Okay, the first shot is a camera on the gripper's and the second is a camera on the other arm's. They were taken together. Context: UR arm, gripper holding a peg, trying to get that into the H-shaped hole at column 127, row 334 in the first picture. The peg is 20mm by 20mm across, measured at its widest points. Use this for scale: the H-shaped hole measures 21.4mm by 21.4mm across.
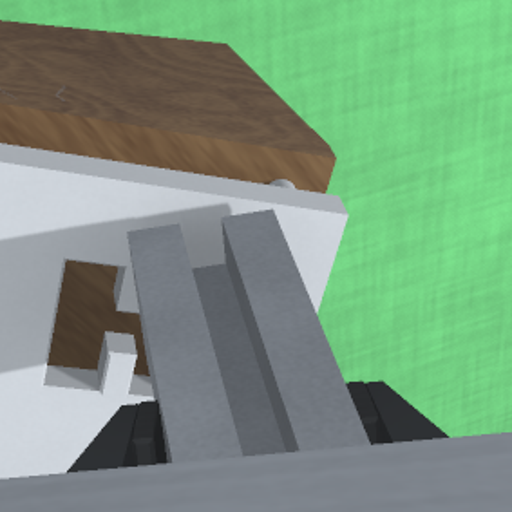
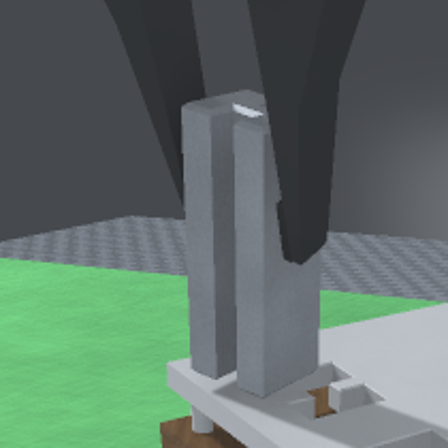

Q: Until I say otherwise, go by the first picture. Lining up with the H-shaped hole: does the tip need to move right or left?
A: Left
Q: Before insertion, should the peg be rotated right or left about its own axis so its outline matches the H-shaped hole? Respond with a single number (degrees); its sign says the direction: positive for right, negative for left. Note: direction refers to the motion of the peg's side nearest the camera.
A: +19
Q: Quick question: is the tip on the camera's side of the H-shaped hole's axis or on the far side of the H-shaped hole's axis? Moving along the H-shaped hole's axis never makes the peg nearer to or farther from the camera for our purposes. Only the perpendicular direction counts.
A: Camera's side
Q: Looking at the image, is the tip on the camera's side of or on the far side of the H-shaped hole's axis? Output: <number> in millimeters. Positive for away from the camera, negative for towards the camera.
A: -7.8
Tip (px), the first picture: x=206, y=280
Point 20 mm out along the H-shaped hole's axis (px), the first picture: x=141, y=414
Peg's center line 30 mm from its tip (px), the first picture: x=241, y=403
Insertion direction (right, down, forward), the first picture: [-0.15, -0.59, 0.79]
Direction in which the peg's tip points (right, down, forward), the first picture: [-0.15, -0.59, 0.79]
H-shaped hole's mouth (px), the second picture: x=322, y=389
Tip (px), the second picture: x=255, y=372
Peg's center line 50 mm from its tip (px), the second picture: x=254, y=154
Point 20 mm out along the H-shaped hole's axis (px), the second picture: x=324, y=309
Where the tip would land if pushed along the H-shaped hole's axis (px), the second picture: x=255, y=384
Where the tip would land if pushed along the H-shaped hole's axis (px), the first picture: x=203, y=269
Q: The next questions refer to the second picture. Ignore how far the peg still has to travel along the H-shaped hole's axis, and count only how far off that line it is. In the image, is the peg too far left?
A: Yes
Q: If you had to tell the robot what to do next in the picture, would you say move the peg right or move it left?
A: I'd say move it right.
